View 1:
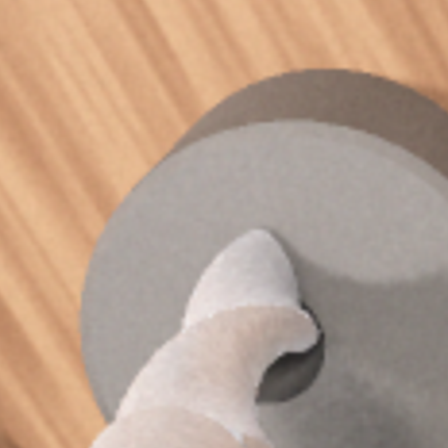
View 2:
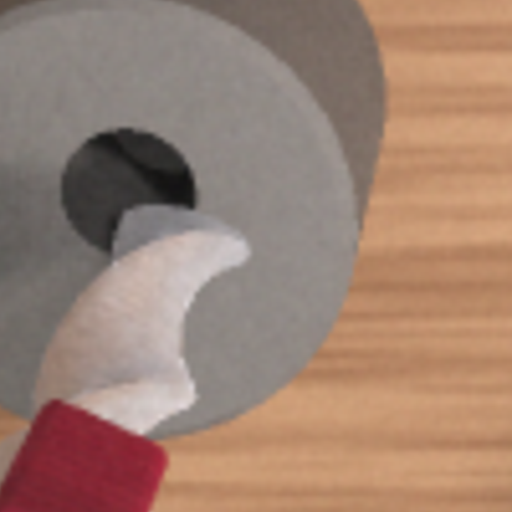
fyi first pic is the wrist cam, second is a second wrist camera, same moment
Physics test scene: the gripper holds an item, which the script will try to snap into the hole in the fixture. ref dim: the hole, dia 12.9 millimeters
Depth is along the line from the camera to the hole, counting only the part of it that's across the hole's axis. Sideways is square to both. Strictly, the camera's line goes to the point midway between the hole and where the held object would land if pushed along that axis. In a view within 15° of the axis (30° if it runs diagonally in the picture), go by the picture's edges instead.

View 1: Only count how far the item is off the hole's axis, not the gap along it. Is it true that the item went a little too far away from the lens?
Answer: No
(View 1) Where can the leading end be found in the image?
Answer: x=269, y=288
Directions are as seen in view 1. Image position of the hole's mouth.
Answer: x=262, y=346
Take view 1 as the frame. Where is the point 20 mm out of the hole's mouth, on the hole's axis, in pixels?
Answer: x=236, y=409
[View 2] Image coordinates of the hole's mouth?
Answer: x=128, y=193
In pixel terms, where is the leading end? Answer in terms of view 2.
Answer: x=184, y=237
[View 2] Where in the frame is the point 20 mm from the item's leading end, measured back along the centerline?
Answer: x=146, y=320
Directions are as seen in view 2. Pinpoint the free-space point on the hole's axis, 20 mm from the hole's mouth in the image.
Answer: x=85, y=276
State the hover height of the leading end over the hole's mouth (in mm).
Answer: 1
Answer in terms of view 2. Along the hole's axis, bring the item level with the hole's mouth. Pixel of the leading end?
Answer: x=186, y=232
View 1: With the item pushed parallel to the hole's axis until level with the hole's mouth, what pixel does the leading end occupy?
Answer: x=270, y=285
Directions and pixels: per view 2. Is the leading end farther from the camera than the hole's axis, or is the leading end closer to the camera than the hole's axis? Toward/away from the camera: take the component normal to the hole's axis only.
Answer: Farther
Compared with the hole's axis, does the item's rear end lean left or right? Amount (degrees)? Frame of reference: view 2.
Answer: 1 deg left
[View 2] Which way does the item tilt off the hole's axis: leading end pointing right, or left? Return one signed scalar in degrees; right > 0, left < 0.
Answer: +1
